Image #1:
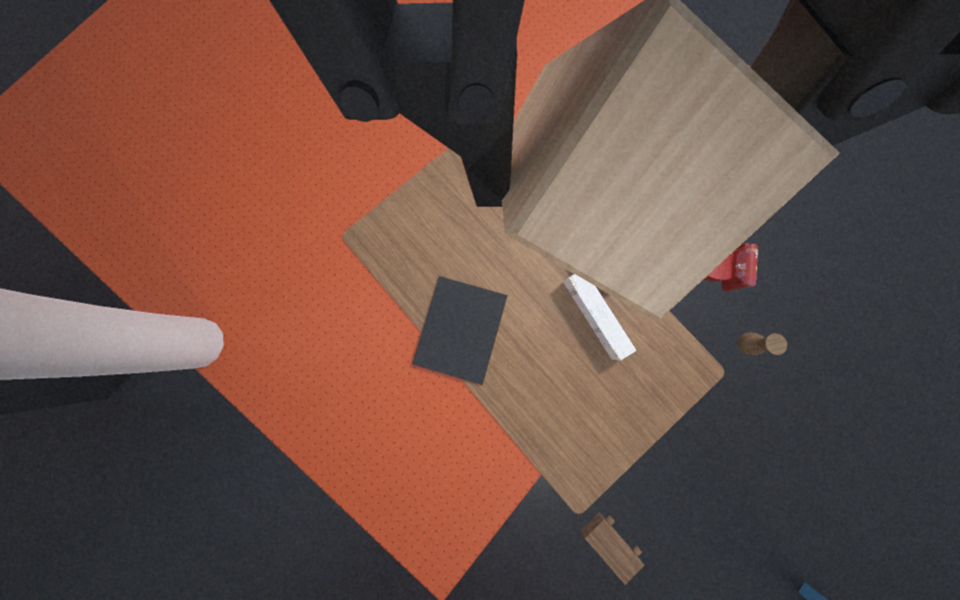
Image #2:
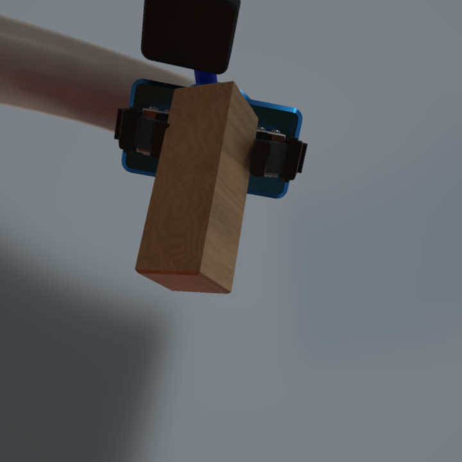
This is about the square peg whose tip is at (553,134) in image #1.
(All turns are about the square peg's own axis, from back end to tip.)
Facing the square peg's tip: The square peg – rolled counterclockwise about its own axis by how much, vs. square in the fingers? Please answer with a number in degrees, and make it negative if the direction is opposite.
+31

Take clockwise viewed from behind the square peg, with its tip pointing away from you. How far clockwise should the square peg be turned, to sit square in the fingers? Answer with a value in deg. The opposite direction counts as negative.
-31

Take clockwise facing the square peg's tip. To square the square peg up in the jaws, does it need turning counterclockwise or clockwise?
Clockwise

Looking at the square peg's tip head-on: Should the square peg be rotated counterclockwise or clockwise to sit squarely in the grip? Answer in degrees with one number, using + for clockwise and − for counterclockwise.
+31
